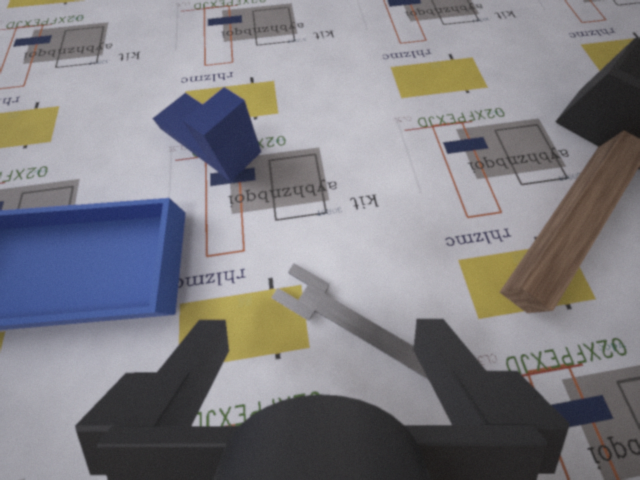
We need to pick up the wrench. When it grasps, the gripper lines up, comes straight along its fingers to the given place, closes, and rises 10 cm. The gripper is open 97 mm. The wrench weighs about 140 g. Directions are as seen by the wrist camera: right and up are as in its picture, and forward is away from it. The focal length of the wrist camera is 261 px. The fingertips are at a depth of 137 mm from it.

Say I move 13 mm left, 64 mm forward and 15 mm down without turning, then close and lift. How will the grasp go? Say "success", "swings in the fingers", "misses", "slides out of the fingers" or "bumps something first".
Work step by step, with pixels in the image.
Open fingertips: (240, 322) and (366, 322)
Their height above the table: -19 mm
Way in: a finger hits the wrench at (395, 358).
Answer: bumps something first

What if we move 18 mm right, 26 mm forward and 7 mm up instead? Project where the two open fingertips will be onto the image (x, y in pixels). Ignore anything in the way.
(271, 307) and (427, 307)

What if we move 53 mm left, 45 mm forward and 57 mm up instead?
(175, 229) and (314, 228)

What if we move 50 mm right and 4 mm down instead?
(323, 341) and (508, 341)

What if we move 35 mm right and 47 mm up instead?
(296, 244) and (481, 243)

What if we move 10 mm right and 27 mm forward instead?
(259, 318) and (413, 317)

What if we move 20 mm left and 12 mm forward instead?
(201, 326) and (370, 325)
